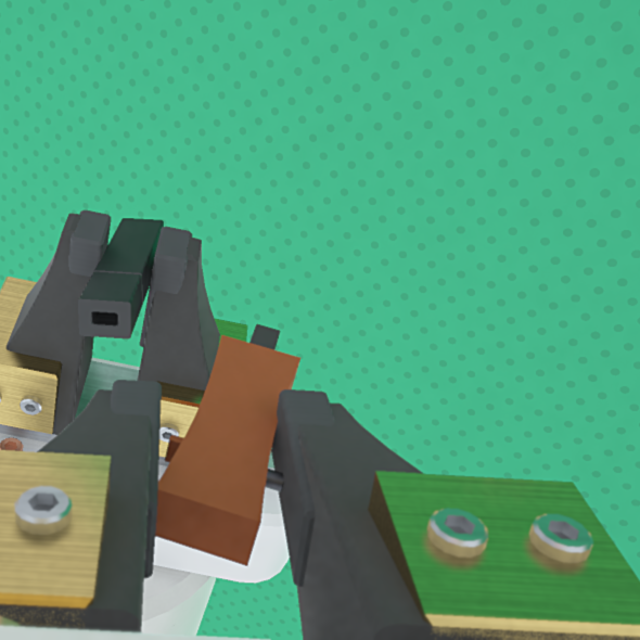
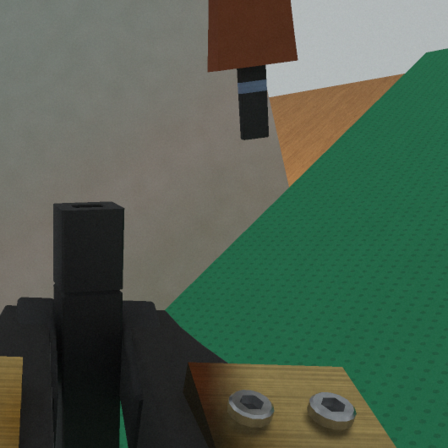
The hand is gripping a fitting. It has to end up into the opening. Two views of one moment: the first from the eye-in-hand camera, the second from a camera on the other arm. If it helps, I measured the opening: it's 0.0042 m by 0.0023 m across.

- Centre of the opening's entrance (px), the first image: x=104, y=319
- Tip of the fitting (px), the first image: x=267, y=331
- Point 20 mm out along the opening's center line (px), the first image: x=76, y=382
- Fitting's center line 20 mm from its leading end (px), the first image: x=243, y=401
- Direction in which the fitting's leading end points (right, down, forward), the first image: [0.25, -0.42, 0.87]
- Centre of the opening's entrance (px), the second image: x=87, y=205
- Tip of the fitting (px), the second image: x=254, y=138
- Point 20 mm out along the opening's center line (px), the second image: x=89, y=53
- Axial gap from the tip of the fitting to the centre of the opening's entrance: 8.5 mm
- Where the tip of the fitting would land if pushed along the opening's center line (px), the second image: x=251, y=195
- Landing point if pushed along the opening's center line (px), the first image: x=268, y=307
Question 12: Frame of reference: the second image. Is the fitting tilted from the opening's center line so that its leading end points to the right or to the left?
Right
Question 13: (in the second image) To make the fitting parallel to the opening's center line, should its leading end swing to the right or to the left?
Left
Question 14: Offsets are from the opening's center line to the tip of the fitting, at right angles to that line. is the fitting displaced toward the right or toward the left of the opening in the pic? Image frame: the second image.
toward the right
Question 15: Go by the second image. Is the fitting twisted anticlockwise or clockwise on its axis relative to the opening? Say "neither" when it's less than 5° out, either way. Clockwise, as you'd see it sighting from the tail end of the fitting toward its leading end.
Clockwise
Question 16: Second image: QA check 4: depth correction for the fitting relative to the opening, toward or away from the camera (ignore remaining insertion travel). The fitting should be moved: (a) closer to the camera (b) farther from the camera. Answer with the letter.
a
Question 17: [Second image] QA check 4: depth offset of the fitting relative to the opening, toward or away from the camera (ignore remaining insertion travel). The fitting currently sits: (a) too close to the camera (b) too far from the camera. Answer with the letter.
b
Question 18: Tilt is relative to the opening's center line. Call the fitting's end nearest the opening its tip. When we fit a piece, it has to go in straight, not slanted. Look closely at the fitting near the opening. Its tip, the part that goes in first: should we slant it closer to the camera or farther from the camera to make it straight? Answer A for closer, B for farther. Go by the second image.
A
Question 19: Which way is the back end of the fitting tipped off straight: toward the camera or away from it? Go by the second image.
The back end is tipped toward the camera.
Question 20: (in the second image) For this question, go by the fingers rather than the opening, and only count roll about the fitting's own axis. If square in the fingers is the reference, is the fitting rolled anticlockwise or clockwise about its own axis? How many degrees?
Clockwise, 7°
